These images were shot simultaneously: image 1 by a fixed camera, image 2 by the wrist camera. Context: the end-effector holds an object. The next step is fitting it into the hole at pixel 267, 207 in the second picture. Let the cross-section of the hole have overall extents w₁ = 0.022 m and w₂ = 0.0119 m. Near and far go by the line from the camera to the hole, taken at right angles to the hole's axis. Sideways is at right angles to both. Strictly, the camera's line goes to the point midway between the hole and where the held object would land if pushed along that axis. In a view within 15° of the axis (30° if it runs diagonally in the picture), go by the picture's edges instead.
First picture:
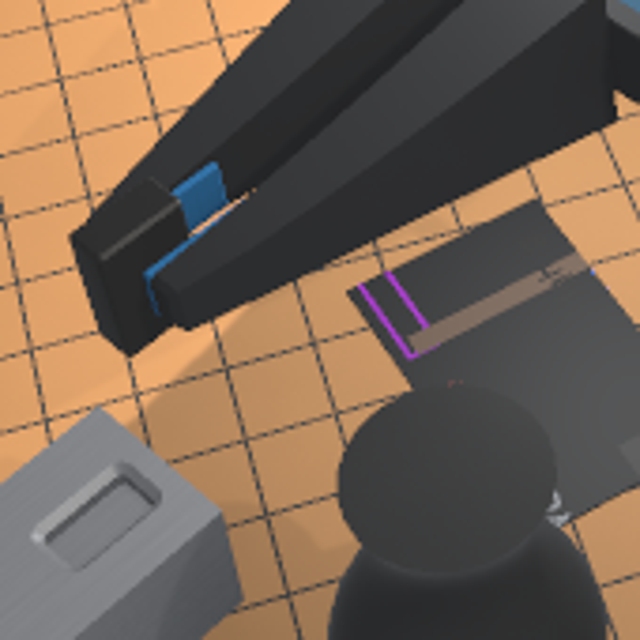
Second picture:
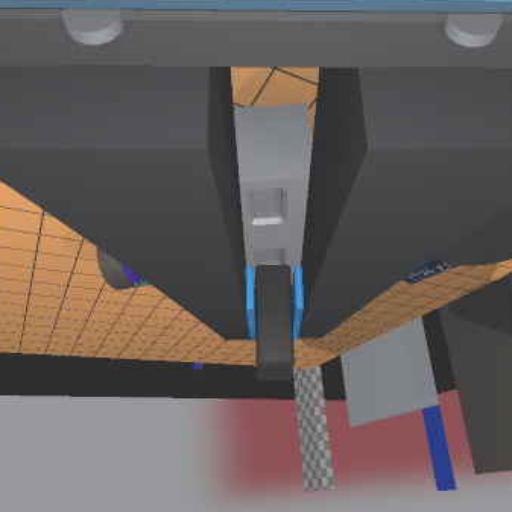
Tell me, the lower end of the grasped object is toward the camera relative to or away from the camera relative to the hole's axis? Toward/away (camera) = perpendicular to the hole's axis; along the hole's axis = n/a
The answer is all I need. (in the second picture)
Toward
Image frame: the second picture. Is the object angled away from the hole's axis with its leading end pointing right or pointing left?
Right
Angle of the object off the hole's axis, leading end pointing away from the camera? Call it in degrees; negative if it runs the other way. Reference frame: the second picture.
0
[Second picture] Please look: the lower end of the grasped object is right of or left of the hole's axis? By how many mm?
Left, 0.3 mm
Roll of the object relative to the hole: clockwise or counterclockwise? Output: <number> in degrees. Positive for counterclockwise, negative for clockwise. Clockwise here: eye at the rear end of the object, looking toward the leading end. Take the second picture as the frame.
-2
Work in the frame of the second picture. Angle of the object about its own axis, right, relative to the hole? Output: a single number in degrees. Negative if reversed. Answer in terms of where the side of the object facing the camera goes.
2
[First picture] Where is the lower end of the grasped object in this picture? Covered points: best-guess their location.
(154, 317)
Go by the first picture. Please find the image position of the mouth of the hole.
(97, 516)
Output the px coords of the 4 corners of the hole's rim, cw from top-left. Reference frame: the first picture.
(38, 534), (120, 467), (156, 498), (74, 566)
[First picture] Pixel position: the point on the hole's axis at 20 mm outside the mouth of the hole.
(80, 461)
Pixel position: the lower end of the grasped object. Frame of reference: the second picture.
(272, 277)
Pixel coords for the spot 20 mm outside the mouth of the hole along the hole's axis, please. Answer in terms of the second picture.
(271, 251)
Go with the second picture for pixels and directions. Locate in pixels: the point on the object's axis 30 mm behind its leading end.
(274, 369)
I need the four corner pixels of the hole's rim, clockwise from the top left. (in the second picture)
(251, 192), (282, 190), (282, 220), (254, 222)
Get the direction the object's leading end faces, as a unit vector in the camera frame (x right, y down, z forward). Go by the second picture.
[-0.04, -0.93, 0.37]
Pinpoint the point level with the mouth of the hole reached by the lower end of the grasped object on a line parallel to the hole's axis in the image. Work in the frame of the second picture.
(263, 168)
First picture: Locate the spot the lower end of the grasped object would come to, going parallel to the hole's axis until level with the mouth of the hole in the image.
(186, 439)
